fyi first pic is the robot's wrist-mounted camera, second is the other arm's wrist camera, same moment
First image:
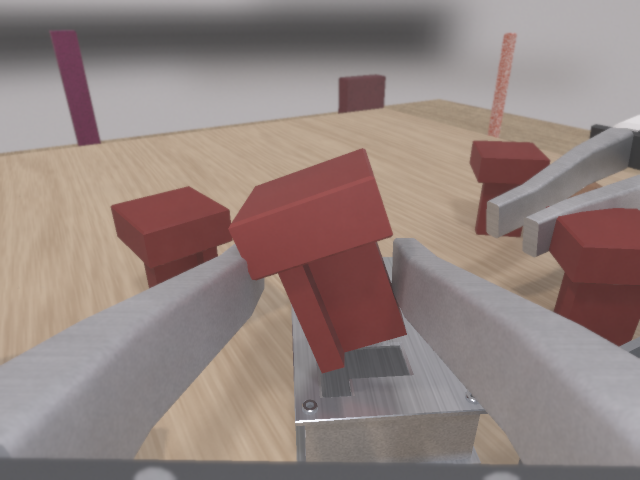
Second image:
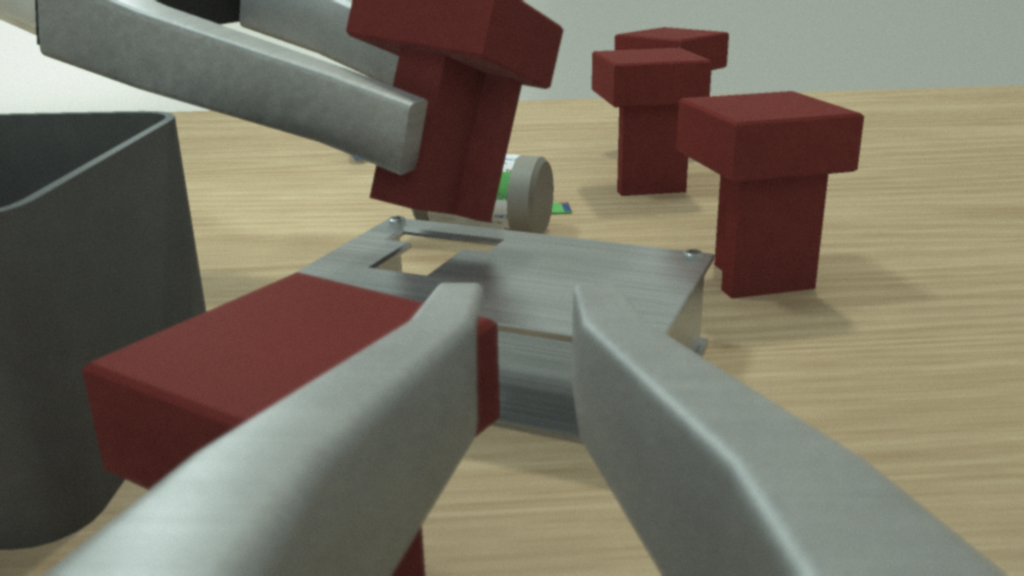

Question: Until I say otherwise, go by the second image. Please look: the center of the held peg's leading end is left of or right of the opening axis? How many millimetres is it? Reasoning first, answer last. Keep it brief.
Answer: Bottom at (420, 207), opening at (426, 251)
Gap along the axis ≈ 14.0 mm
Pushed straight in, it lands at (423, 250)
Its miss has a component of 3.3 px left
Scale that way ≈ 3.18 px/mm
Offset = 3.3 / 3.18 = 1.0 mm
Final answer: left, 1.0 mm

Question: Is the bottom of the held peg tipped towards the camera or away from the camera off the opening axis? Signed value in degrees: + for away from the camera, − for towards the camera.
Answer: -14

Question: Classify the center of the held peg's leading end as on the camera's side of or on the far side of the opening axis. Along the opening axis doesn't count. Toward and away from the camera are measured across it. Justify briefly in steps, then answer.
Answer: The second image: bottom at (420, 207), opening at (426, 251)
The first image: bottom at (363, 335), opening at (362, 360)
Let g be the gap along the axis, d the offset away from the second image's camera, and s the offset to the right in the second image
s ≈ -1.0 mm
In the second image it looks 13.6 mm out along the axis: 0.94 g + 0.34 d = 13.6
In the first image it looks -0.2 mm across the axis (right is positive): -0.77 d - 0.64 s = -0.2
Solving: g = 14.1 mm, d = 1.1 mm
Final answer: far side

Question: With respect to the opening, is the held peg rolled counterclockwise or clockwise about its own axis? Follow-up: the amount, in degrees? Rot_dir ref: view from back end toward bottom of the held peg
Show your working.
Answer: Across its bottom, its midline runs from (377, 196) to (466, 219)
Matched to the opening, that would run from (374, 196) to (468, 219)
So it's rolled about 5° clockwise
Final answer: clockwise, 5°

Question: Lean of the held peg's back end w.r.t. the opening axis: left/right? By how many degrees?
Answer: right, 16°
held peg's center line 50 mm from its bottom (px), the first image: (319, 221)
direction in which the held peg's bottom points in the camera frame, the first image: [0.34, 0.88, 0.34]
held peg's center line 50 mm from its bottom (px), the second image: (455, 47)
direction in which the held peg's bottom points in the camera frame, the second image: [-0.22, 0.97, 0.11]
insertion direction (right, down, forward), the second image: [0.02, 0.93, 0.38]
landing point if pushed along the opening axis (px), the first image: (361, 362)

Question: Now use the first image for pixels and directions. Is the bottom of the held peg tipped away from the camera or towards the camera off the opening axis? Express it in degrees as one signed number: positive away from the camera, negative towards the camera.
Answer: -3

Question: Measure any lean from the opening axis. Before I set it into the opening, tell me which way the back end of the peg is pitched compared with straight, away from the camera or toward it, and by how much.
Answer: Away from the camera by 3°
